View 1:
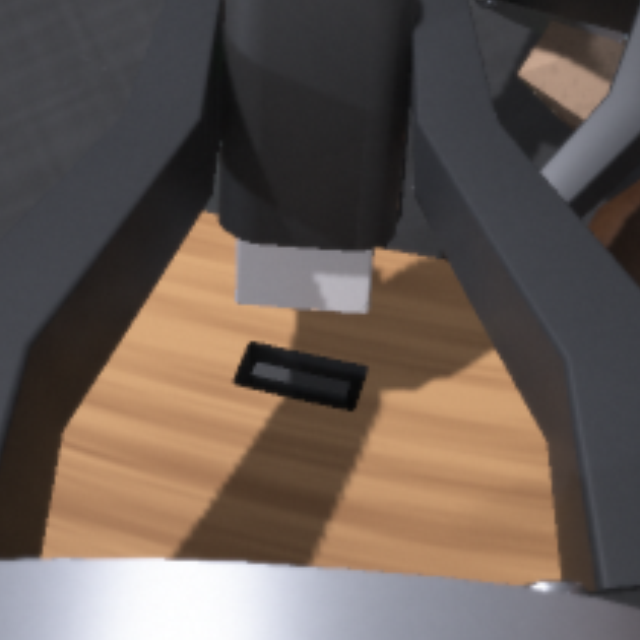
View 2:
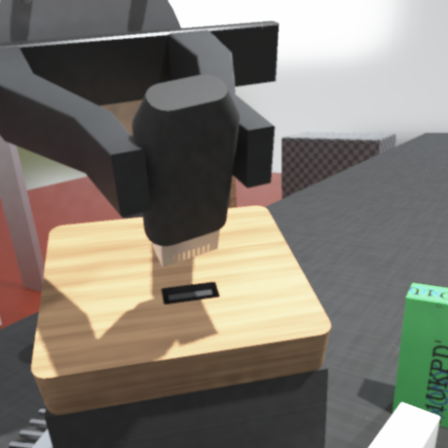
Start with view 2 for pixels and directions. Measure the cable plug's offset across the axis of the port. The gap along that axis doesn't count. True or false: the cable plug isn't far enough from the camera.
True
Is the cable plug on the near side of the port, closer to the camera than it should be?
Yes
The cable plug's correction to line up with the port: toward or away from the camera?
Away
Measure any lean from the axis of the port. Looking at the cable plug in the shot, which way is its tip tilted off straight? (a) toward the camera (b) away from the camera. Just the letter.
b
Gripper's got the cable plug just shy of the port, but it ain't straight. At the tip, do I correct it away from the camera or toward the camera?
Toward
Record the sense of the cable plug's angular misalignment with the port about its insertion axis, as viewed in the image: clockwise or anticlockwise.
anticlockwise
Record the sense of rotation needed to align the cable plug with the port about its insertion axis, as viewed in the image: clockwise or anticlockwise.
clockwise
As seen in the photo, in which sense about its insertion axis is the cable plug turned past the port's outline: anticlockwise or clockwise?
anticlockwise
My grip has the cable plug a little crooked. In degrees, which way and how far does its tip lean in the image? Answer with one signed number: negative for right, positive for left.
2°
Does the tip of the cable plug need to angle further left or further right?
Further right
